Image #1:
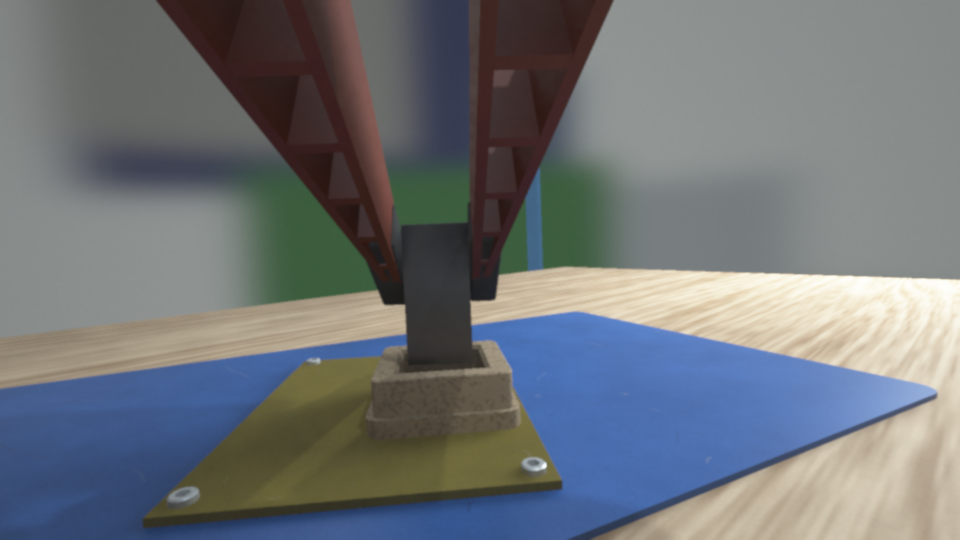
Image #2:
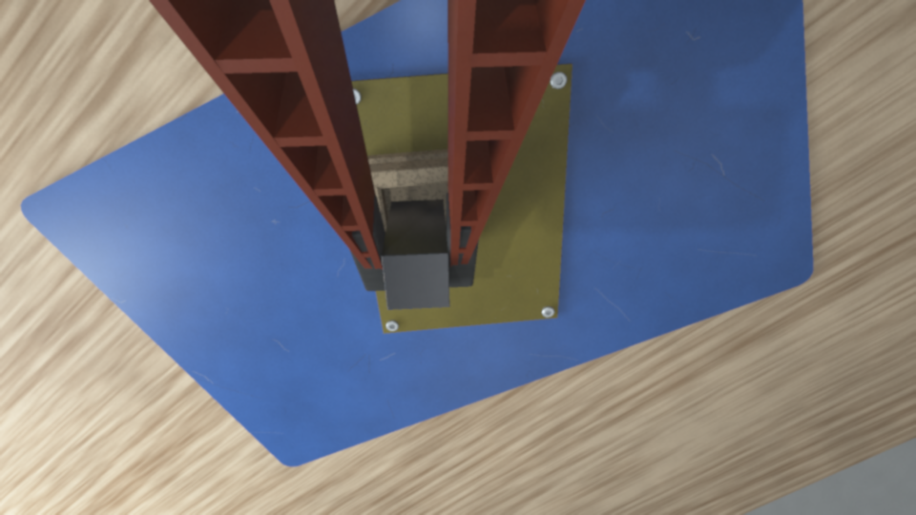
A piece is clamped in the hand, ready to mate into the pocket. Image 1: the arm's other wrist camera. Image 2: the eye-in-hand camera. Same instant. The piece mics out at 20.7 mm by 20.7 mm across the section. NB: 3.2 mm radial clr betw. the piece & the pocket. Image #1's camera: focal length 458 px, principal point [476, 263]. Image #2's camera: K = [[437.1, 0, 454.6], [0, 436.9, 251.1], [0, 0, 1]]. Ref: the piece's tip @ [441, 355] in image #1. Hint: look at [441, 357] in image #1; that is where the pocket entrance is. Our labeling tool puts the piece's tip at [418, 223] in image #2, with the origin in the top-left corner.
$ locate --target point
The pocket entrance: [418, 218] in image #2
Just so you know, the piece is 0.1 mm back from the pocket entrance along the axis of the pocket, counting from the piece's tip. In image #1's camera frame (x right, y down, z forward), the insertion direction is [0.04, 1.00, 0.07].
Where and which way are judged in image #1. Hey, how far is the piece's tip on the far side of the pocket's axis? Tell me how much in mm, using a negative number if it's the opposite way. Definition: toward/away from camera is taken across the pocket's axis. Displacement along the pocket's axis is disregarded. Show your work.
Image #1: tip at [441, 355], pocket at [441, 357]
Image #2: tip at [418, 223], pocket at [418, 218]
Let g be the gap along the axis, d the offset away from image #1's camera, and s the offset to the right in image #1
s ≈ 0.2 mm
In image #1 it looks 0.8 mm out along the axis: 0.97 g + 0.26 d = 0.8
In image #2 it looks 2.2 mm out along the axis: 0.41 g + 0.9 d + 0.12 s = 2.2
Solving: g = 0.2 mm, d = 2.3 mm
Final answer: +2.3
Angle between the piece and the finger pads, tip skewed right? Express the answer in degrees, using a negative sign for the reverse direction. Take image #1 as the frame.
0
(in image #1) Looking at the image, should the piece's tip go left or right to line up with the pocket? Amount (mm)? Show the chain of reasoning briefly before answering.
Tip at [441, 355], pocket at [441, 357]
Gap along the axis ≈ 0.1 mm
Pushed straight in, it lands at [441, 355]
Its miss has a component of 0.5 px right
Scale that way ≈ 2.97 px/mm
Offset = 0.5 / 2.97 = 0.2 mm
Final answer: 0.2 mm left
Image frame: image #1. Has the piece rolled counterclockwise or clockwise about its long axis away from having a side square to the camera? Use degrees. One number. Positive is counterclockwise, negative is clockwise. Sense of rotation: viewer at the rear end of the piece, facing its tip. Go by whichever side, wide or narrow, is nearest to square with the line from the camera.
-3
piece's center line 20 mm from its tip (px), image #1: [439, 297]
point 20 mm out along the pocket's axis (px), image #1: [438, 298]
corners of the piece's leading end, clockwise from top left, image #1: [413, 349], [471, 346], [473, 362], [407, 365]
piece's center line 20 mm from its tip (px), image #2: [418, 246]
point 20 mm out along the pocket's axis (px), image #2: [417, 240]
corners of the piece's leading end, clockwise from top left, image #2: [391, 201], [443, 199], [444, 244], [395, 246]
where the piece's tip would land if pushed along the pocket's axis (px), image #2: [418, 223]
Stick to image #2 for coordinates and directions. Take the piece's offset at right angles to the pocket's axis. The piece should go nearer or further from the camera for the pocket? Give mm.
Nearer, 2.4 mm.
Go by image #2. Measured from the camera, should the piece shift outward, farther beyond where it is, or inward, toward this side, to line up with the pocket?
Inward
